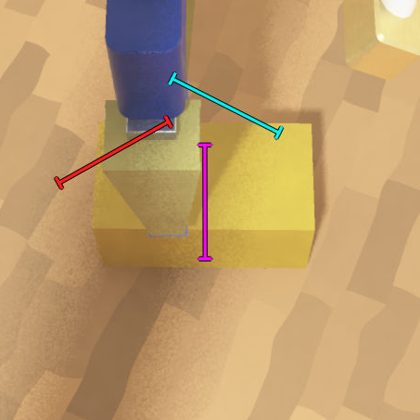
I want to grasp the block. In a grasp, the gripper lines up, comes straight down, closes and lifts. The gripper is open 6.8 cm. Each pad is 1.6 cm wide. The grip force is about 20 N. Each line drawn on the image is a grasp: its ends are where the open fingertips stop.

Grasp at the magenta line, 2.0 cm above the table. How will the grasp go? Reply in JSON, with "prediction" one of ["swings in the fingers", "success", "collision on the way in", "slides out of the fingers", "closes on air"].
{"prediction": "success"}
